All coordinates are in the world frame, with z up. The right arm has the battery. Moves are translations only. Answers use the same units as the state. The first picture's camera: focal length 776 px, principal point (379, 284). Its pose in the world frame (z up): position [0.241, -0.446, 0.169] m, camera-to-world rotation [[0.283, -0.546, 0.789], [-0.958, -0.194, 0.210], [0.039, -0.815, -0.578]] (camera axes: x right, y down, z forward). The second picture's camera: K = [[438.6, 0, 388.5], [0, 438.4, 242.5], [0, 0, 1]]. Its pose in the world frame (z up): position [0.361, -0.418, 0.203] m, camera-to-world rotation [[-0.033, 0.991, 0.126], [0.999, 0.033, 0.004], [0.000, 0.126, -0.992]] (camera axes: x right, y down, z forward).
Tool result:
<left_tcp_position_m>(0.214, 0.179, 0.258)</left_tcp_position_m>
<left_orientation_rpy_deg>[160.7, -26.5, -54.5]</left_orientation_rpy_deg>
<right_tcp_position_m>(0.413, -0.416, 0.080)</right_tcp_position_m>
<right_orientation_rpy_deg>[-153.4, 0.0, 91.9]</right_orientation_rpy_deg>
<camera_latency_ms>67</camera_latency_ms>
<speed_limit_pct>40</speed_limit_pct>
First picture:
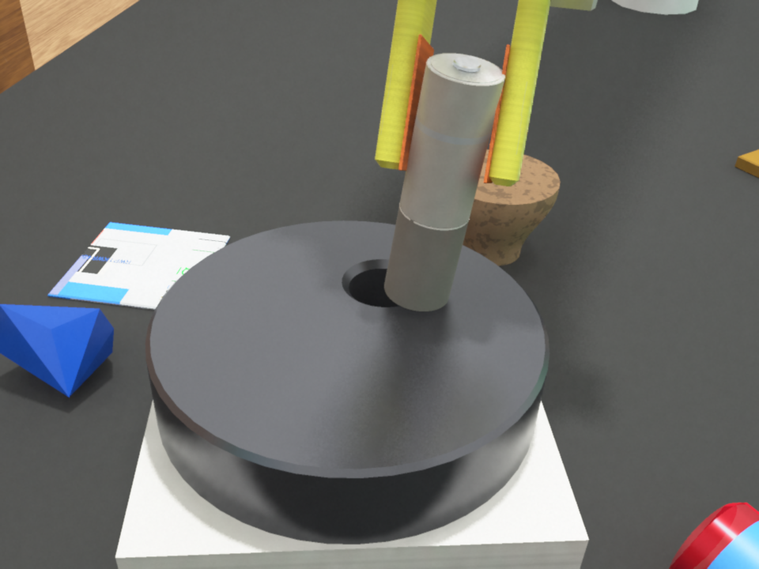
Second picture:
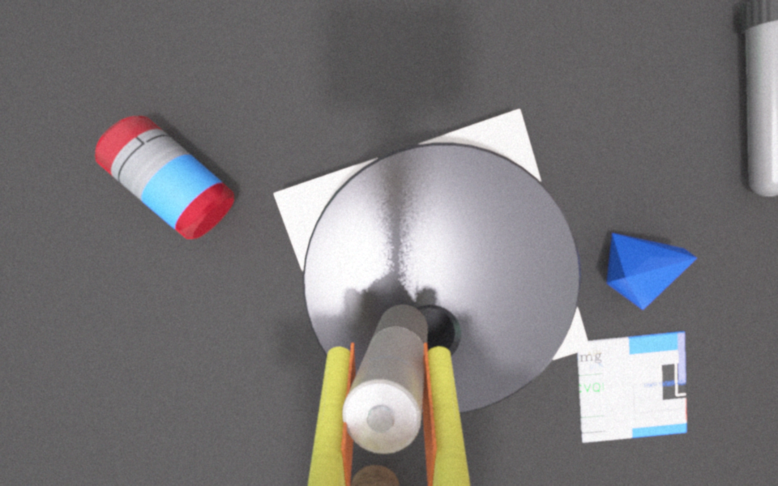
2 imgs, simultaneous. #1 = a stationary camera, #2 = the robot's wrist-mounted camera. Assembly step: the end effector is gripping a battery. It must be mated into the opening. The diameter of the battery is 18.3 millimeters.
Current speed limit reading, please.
40%
